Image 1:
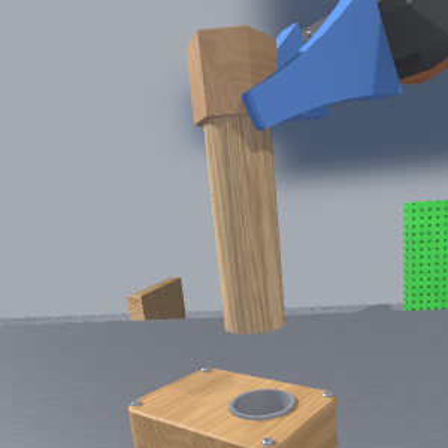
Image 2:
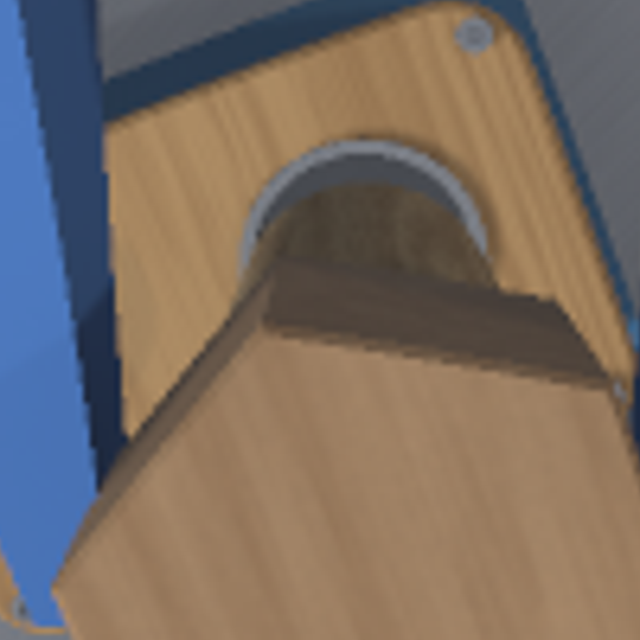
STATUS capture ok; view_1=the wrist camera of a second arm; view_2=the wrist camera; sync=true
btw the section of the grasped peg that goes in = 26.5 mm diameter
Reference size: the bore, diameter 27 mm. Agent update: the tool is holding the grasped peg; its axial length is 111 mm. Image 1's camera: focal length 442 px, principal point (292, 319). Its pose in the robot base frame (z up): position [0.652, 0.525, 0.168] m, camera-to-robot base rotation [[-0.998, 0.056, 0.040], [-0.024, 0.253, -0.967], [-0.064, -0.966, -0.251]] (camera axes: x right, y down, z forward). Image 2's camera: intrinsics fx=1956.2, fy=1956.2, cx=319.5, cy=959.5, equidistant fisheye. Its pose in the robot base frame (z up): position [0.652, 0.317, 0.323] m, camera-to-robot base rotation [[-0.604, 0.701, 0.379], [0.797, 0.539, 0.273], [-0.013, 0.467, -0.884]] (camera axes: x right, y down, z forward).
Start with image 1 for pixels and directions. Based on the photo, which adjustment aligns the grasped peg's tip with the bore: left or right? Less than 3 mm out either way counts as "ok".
ok
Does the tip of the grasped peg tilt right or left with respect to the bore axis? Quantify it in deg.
0 degrees
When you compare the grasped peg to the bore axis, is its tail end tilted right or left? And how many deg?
0 degrees
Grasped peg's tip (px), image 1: (255, 325)
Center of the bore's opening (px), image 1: (262, 402)
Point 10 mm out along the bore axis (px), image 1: (260, 381)
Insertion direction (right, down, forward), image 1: [0.06, 0.97, 0.25]
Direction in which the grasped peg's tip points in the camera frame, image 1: [0.06, 0.97, 0.25]
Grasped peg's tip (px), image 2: (367, 306)
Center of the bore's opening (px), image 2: (363, 261)
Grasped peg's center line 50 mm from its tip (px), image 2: (373, 400)
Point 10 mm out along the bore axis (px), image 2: (364, 272)
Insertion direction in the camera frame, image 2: [0.01, -0.47, 0.88]
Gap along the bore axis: 3.68 cm
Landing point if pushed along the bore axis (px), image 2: (364, 261)
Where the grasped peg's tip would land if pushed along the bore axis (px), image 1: (262, 402)
